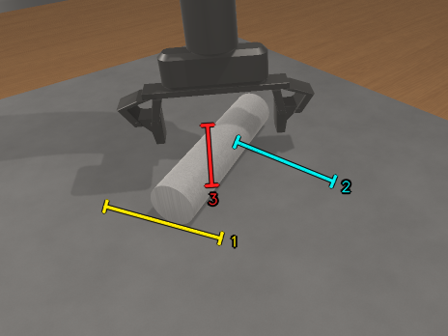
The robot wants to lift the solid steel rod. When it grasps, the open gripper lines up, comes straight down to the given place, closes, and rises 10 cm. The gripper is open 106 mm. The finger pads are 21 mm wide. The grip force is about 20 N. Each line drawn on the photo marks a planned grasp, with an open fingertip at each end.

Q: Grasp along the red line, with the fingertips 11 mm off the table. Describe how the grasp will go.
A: A finger hits the solid steel rod on the way in.
